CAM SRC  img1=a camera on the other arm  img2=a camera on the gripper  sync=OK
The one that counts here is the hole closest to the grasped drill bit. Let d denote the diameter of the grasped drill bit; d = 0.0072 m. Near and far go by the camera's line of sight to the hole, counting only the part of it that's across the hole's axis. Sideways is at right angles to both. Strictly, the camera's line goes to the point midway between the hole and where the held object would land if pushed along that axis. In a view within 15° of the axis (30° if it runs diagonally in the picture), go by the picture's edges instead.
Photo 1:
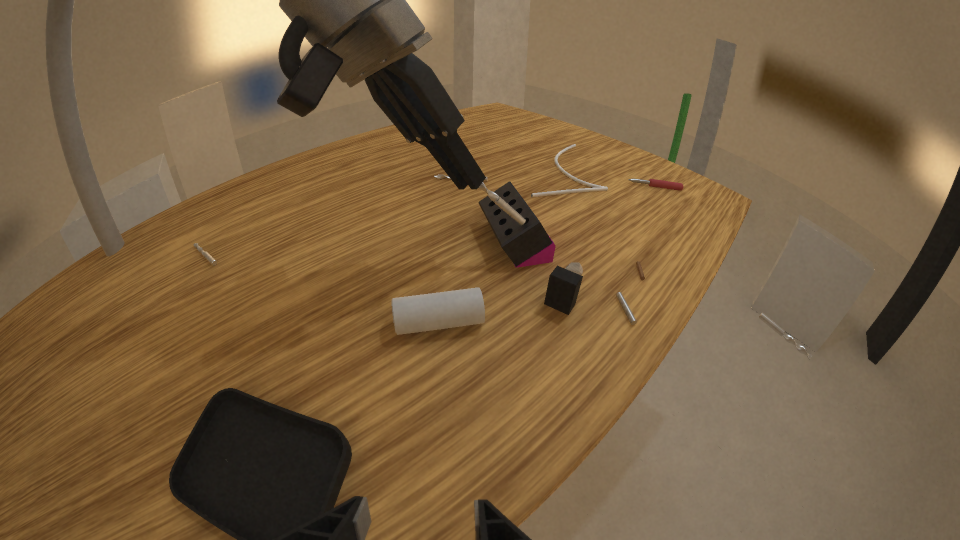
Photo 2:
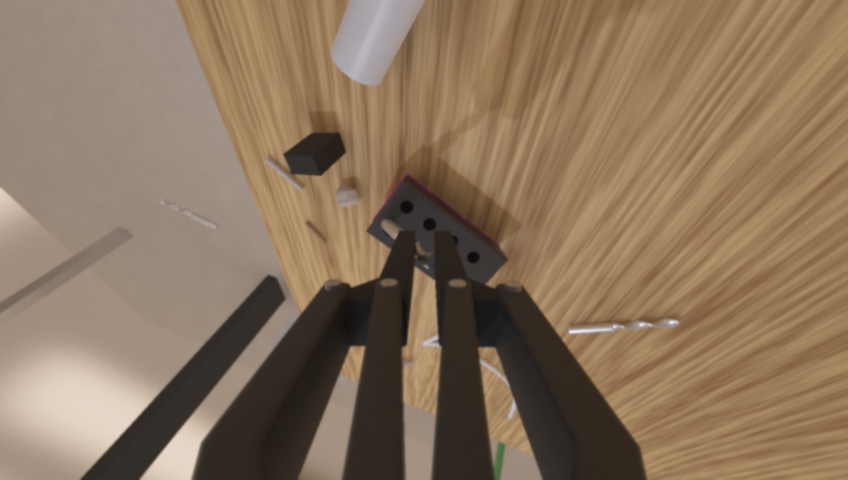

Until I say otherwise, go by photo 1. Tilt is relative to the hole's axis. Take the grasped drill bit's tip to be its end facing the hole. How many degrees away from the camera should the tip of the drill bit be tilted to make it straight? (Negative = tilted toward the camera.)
17°

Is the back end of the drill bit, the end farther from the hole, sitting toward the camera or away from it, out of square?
Away from it

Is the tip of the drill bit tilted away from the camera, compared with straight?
No

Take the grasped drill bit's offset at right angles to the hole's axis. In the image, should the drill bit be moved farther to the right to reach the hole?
Yes

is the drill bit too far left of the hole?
yes

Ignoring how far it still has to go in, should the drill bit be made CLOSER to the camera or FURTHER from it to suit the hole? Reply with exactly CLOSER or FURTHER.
FURTHER

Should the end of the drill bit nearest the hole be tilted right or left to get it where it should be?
left
